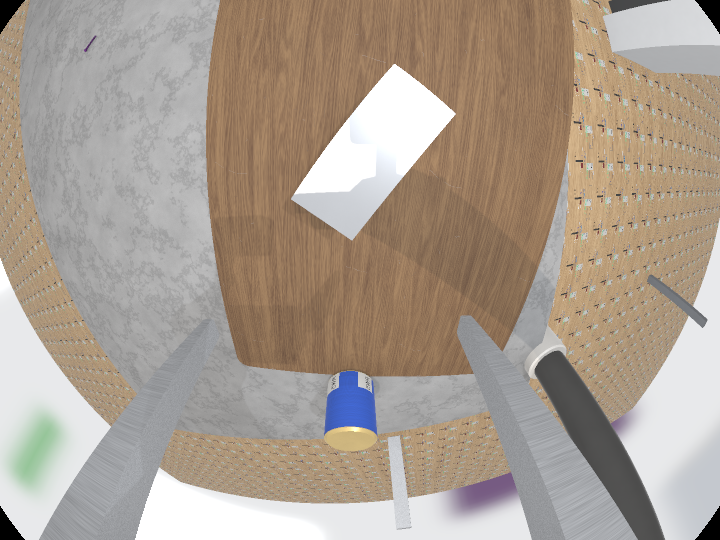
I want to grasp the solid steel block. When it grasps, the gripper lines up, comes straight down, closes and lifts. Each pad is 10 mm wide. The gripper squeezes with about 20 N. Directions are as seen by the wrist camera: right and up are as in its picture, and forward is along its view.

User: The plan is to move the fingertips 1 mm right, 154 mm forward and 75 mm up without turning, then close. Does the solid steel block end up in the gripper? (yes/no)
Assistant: no
